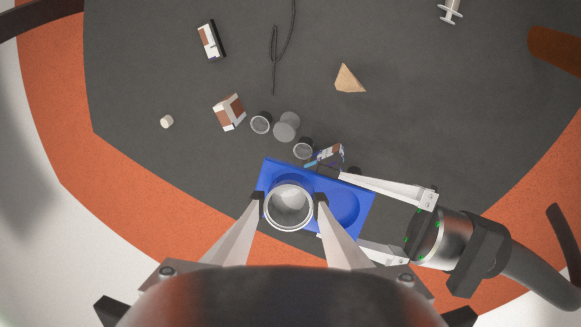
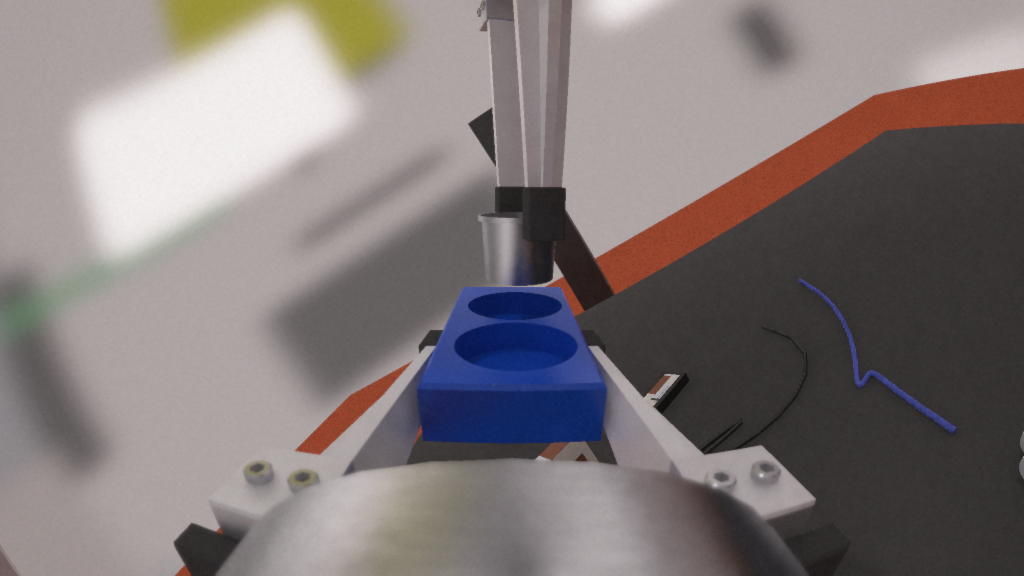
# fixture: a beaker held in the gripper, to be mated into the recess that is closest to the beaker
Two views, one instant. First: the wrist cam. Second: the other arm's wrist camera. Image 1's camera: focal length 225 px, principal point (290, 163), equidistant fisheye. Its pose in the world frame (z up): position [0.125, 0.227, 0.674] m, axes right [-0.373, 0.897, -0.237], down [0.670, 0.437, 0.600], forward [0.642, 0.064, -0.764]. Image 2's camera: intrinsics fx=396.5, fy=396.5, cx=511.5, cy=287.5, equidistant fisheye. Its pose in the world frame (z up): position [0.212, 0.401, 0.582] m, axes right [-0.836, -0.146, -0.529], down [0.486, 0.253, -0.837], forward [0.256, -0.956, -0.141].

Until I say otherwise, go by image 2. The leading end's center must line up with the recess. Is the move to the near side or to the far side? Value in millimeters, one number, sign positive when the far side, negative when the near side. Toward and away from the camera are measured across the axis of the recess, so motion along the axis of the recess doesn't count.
-3
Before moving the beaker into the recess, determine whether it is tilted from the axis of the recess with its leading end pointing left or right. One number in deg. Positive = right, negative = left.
0.0
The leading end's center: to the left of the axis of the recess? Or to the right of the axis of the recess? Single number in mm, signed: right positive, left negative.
+2
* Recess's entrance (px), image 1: (291, 196)
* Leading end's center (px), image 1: (288, 197)
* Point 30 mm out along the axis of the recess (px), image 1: (291, 209)
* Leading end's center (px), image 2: (519, 277)
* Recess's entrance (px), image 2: (514, 304)
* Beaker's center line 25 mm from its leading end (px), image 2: (519, 215)
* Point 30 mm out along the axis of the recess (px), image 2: (515, 229)
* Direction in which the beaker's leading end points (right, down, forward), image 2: [0.00, 0.97, 0.26]
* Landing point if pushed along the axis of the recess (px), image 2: (519, 302)
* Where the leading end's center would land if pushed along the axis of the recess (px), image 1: (288, 193)
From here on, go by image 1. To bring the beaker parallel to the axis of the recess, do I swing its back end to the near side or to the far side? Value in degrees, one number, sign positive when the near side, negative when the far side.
0.0
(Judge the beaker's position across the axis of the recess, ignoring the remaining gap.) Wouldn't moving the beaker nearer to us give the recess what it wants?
No
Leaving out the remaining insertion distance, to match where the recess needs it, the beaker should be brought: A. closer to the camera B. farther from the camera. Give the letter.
B
